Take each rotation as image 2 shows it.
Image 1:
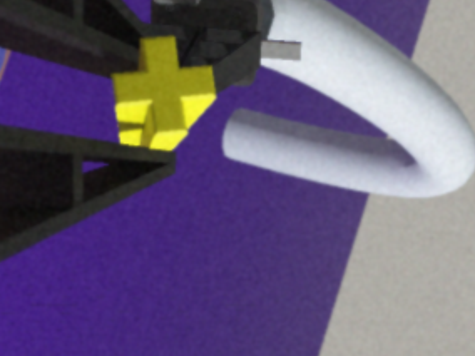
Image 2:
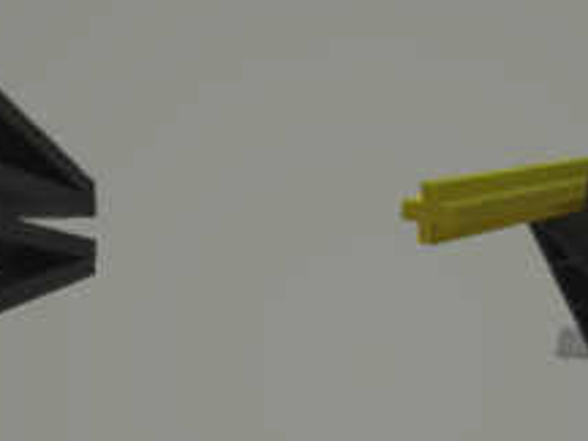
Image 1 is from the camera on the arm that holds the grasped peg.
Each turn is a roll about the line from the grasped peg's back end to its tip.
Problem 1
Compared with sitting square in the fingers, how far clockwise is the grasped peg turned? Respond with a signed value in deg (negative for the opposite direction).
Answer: +8
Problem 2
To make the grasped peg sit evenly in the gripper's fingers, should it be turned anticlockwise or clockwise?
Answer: Anticlockwise
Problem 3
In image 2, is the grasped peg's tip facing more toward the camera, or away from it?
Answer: Toward
